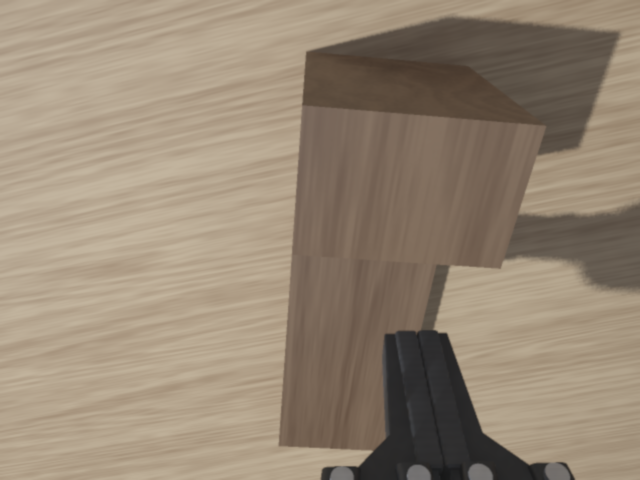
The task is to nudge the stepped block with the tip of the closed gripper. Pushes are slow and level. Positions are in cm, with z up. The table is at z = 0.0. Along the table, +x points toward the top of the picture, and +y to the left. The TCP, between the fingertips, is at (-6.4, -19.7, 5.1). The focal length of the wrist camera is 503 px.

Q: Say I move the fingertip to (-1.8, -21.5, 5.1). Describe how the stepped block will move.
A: It slides, and turns counterclockwise by about 5° (seen from above).

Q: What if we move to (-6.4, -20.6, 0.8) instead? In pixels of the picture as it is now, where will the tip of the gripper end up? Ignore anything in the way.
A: (419, 259)
